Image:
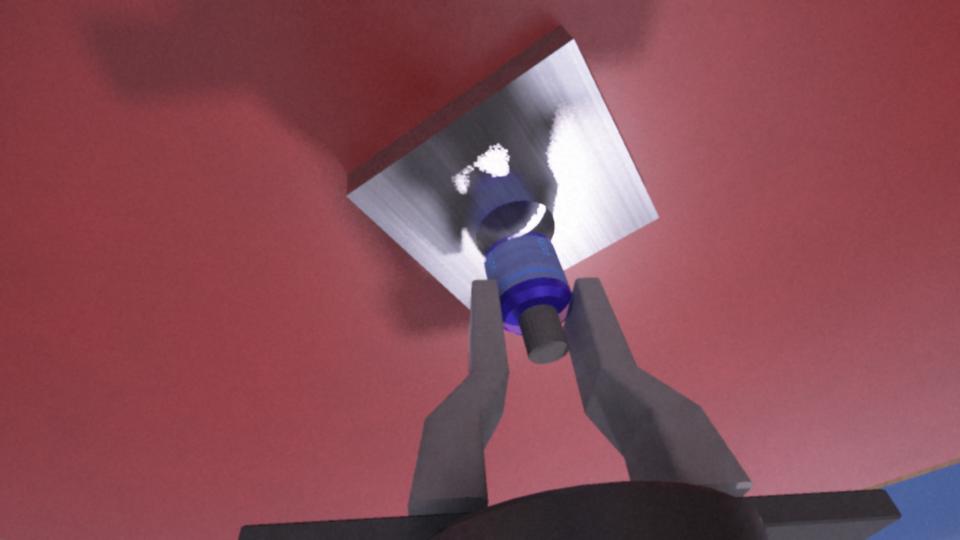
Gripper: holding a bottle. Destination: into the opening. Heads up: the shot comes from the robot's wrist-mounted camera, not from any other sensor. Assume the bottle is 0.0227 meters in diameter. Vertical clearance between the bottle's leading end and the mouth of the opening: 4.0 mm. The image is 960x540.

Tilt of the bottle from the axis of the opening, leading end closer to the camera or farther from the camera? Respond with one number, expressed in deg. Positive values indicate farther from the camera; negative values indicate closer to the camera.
-5.3

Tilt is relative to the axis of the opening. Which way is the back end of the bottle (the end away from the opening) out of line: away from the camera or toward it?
Away from the camera

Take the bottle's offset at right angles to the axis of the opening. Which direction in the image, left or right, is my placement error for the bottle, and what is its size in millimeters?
Left, 1.4 mm

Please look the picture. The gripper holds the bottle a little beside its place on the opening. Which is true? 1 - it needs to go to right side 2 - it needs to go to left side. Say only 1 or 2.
1

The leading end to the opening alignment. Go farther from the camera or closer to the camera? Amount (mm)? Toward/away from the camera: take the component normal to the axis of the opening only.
Closer, 4.4 mm

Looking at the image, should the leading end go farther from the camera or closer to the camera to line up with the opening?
Closer

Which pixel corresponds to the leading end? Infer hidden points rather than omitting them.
(517, 253)

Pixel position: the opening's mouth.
(516, 234)

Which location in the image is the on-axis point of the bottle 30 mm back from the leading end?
(542, 332)

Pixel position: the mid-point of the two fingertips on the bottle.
(531, 305)

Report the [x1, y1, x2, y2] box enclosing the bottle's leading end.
[489, 232, 546, 272]

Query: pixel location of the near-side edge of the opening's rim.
(505, 203)

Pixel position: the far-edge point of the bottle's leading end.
(523, 270)

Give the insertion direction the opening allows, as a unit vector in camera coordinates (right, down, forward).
[-0.17, -0.68, 0.71]

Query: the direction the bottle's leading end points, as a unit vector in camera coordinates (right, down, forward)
[-0.18, -0.74, 0.64]

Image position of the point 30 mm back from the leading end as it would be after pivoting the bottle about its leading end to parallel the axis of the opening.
(542, 326)

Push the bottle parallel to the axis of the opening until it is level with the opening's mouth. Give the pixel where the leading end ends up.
(515, 245)
